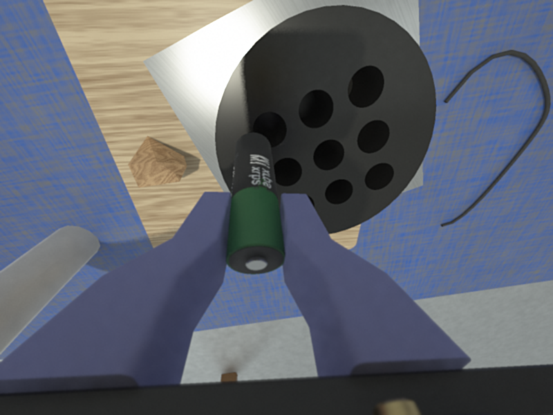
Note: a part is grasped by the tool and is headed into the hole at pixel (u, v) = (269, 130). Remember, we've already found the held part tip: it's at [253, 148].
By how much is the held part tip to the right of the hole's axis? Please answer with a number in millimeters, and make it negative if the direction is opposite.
-9.2
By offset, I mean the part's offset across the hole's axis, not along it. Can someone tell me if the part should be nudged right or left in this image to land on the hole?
It should be nudged right.
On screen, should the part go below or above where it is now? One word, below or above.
above
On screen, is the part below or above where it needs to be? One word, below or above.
below
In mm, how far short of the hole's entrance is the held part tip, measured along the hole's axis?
Can't tell exactly when looking along the axis: about 8 to 21 mm. A look from the side would help.
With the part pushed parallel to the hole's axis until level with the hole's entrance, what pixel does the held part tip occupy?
[254, 142]
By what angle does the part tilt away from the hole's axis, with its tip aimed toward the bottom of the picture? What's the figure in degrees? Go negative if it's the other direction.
-15
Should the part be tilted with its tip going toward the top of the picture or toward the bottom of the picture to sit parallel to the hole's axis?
down
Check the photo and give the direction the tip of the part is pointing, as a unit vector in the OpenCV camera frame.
[-0.09, -0.72, 0.69]
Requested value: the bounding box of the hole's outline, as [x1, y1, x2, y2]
[252, 111, 286, 147]
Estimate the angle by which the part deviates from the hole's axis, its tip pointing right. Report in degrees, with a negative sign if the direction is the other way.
-2
